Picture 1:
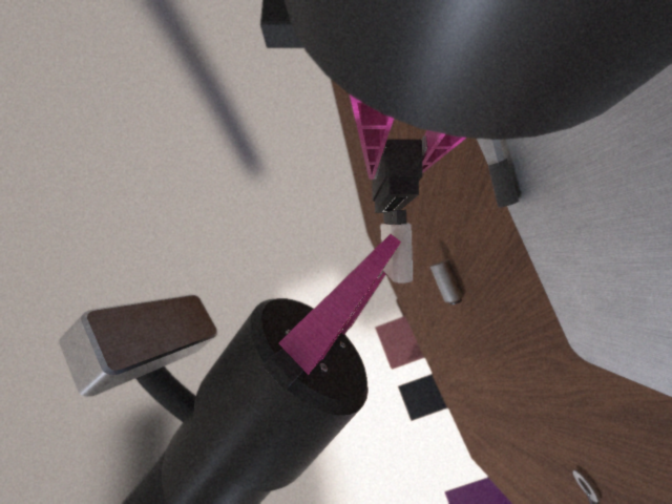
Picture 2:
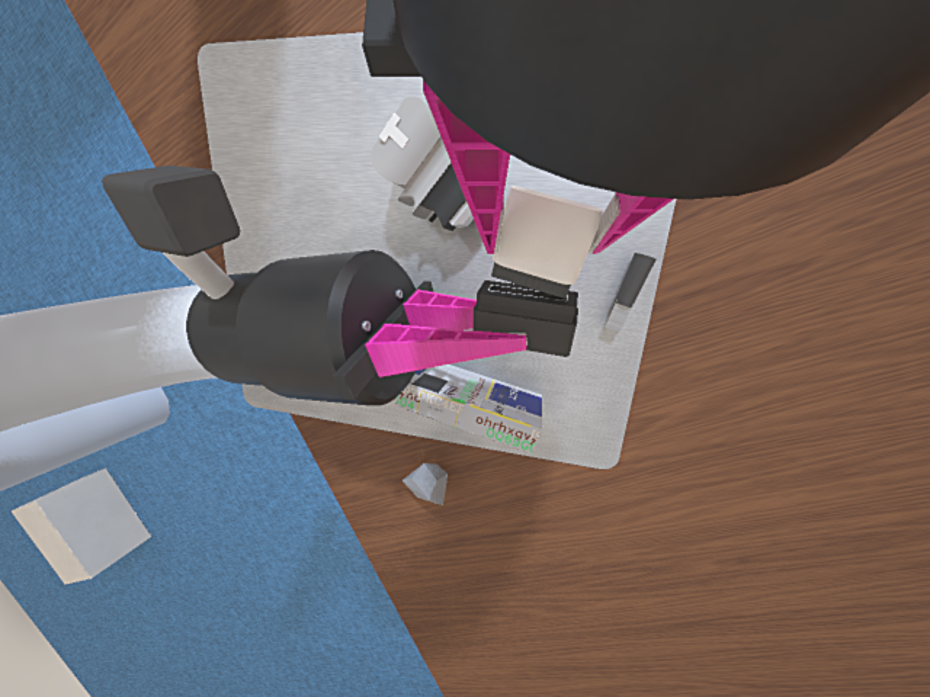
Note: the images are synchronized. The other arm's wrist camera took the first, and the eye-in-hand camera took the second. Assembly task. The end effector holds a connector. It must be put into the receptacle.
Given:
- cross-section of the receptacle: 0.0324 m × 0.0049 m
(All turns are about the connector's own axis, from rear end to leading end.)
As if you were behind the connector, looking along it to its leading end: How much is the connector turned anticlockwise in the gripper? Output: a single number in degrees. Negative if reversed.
-16.7
